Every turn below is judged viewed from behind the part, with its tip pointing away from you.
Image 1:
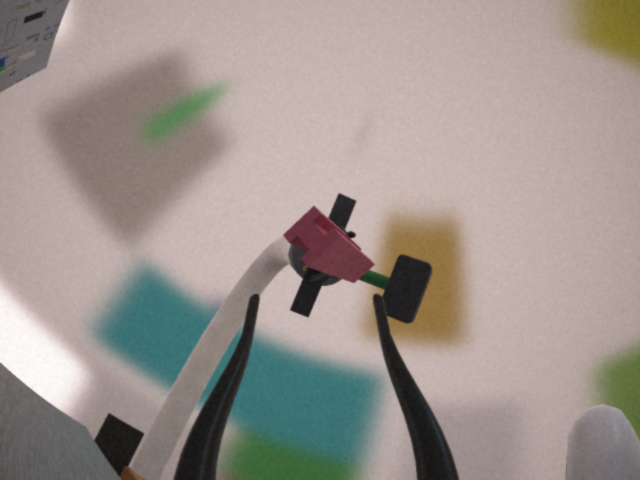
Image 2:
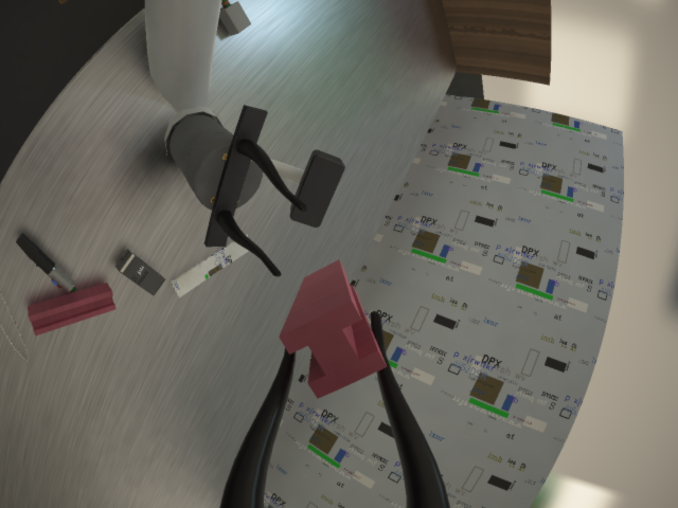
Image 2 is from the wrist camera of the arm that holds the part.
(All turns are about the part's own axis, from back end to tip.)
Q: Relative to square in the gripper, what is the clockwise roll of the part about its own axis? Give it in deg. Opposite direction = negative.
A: -27
